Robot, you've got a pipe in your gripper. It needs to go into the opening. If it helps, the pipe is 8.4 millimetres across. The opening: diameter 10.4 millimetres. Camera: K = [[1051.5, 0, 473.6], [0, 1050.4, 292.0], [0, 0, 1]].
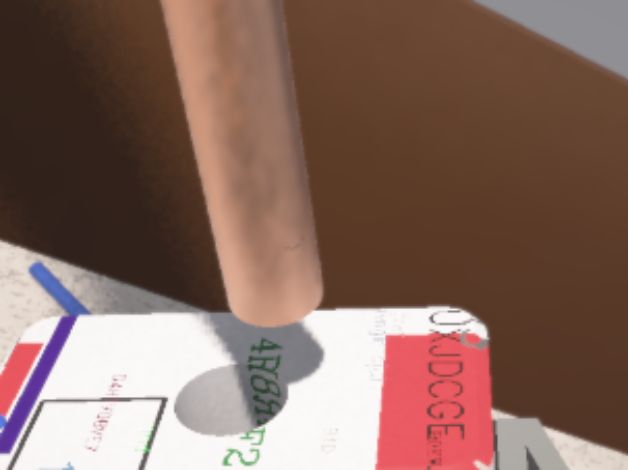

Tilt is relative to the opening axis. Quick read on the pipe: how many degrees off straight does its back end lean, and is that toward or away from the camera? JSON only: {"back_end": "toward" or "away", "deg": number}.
{"back_end": "toward", "deg": 7}
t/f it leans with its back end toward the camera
true
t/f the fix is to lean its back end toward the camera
false
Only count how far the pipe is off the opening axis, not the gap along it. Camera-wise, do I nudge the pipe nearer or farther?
nearer
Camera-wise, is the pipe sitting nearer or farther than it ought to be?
farther
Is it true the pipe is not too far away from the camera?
No
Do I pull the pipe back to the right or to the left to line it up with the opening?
left
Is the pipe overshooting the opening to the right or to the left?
right
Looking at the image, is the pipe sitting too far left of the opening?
No
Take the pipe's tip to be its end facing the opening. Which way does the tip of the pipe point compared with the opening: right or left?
Right
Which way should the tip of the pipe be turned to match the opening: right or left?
Left
